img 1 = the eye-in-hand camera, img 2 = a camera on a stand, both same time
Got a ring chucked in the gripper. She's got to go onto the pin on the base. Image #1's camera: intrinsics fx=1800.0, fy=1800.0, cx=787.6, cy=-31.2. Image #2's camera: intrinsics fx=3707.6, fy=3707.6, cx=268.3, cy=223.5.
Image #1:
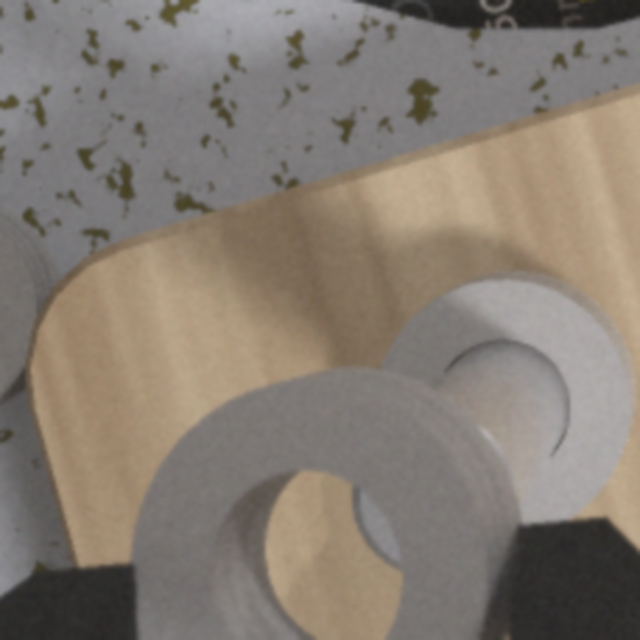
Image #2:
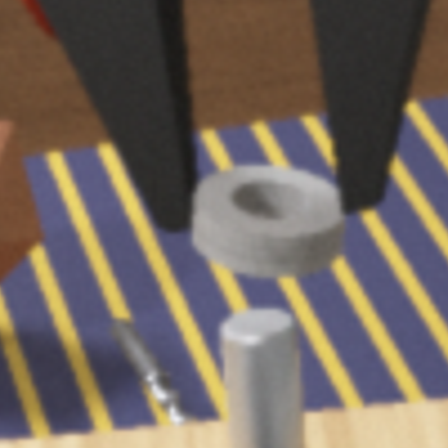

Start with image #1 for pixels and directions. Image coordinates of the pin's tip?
[431, 497]
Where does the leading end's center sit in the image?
[355, 549]
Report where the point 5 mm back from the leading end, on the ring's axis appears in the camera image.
[317, 568]
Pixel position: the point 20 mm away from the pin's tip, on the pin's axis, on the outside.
[358, 587]
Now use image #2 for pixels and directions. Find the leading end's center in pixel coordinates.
[266, 242]
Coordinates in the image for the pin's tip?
[258, 321]
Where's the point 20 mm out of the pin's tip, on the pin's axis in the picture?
[247, 189]
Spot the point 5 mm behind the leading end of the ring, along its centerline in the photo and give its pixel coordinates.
[270, 210]
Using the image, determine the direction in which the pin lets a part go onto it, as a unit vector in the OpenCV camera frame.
[0.07, 0.92, 0.39]
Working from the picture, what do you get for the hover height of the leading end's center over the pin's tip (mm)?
12.0 mm
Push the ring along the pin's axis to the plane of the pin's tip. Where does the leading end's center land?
[272, 322]
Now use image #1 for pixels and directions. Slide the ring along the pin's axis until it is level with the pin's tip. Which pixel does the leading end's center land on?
[399, 498]
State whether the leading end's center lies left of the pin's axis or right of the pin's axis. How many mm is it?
Left, 2.0 mm
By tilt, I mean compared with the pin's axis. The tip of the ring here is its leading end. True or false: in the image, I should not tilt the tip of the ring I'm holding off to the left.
False
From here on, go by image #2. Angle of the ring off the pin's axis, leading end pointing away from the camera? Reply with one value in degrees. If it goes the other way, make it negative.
5
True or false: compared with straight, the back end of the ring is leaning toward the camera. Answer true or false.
true
